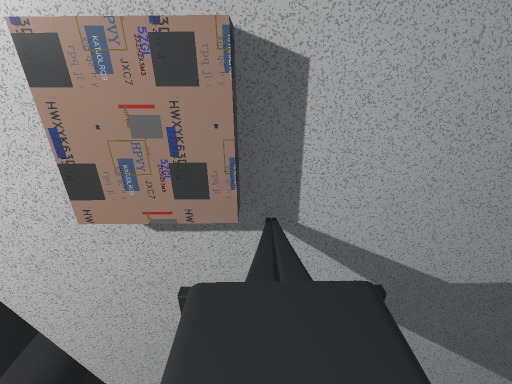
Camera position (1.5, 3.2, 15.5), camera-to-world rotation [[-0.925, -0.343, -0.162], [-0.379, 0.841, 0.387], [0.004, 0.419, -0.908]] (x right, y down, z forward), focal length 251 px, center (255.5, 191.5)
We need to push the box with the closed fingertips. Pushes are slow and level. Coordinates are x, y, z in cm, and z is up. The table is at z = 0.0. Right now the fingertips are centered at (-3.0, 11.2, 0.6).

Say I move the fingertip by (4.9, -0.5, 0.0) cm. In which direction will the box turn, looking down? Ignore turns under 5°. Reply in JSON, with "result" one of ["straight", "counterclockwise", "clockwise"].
{"result": "clockwise"}

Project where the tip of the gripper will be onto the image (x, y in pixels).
(205, 190)

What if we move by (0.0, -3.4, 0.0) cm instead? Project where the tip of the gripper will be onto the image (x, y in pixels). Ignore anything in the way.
(292, 178)
